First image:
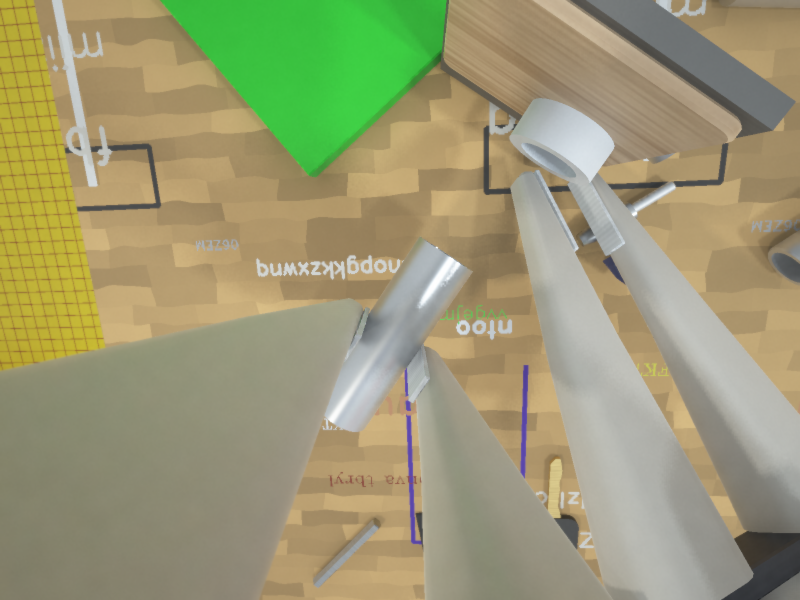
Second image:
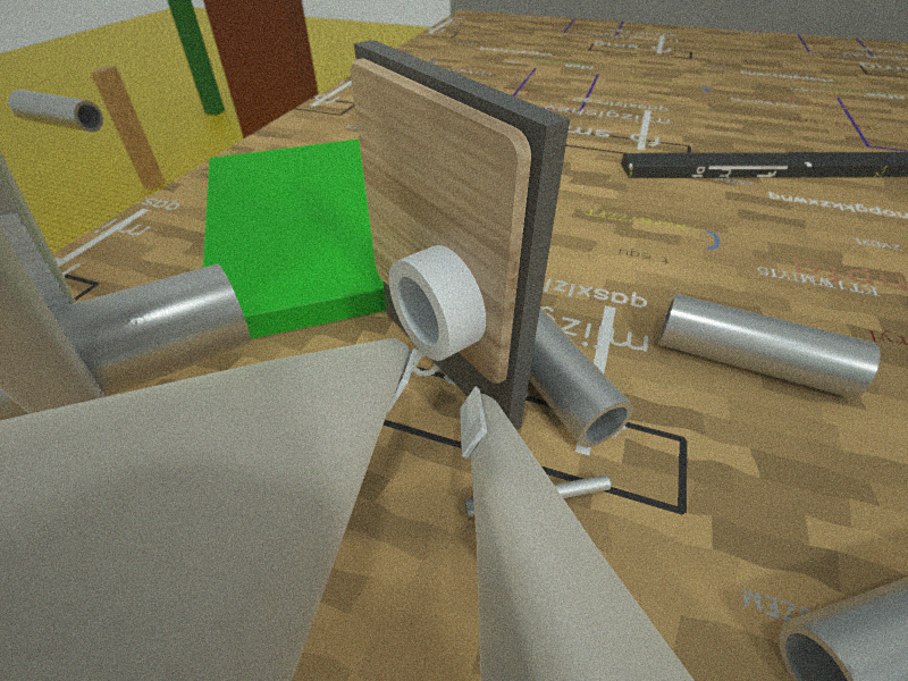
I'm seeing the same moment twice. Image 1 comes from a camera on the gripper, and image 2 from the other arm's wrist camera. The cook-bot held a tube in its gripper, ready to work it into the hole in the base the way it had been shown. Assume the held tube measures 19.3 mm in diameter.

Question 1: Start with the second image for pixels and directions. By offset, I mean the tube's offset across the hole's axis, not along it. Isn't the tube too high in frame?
Yes
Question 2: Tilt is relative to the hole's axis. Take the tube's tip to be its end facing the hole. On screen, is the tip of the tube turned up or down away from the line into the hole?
down
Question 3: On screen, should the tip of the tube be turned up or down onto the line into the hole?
up
